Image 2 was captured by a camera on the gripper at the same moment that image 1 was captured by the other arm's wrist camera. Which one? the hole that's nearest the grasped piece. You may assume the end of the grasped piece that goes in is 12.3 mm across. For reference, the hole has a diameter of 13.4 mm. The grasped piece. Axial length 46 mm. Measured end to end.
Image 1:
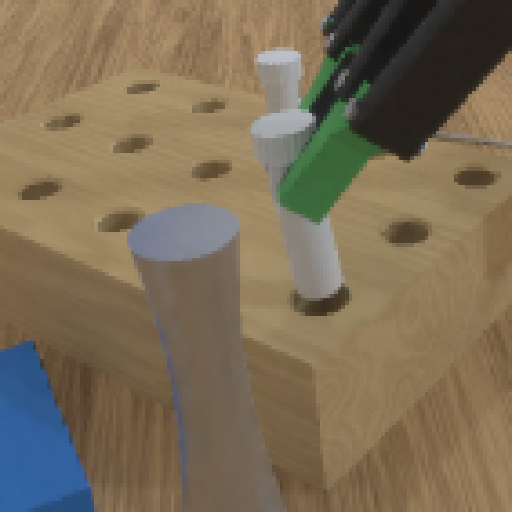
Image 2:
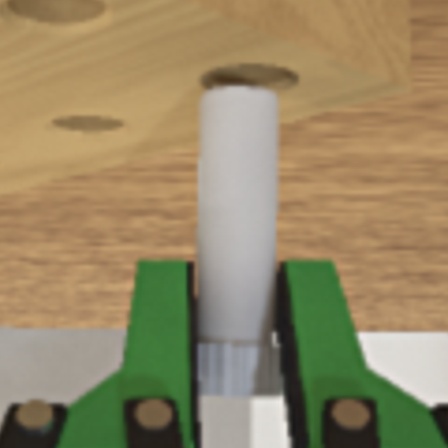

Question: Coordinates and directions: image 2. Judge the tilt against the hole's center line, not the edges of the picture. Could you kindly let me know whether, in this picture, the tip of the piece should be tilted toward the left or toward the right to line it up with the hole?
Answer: The tip should be tilted toward the left.

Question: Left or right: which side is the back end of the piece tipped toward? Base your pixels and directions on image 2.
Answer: Left

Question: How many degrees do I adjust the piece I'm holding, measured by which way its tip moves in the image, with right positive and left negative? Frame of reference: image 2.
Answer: -2°

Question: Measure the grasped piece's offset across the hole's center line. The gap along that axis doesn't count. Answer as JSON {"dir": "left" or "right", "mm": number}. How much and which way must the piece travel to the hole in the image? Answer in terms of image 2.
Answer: {"dir": "right", "mm": 2}

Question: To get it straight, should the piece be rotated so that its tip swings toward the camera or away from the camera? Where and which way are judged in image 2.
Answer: Away from the camera

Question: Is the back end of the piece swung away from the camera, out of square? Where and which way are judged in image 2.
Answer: Yes
